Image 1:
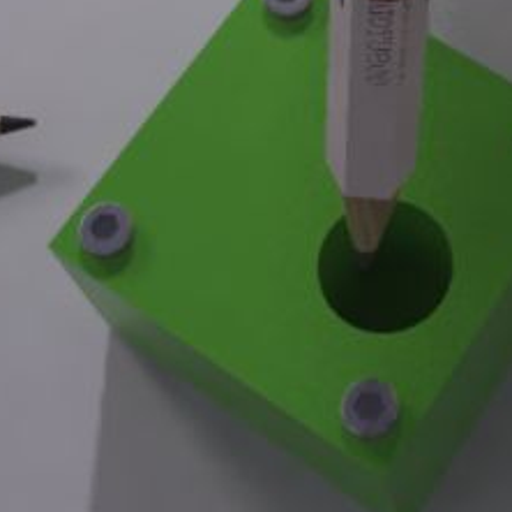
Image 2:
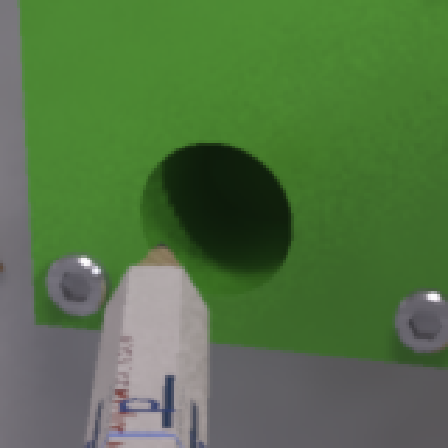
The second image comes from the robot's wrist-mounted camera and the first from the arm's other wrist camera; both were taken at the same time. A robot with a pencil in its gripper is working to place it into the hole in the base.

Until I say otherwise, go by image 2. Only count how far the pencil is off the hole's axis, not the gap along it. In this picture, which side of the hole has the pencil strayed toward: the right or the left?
It has strayed toward the left.

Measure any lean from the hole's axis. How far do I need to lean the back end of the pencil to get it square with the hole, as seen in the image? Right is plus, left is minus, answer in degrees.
-15°
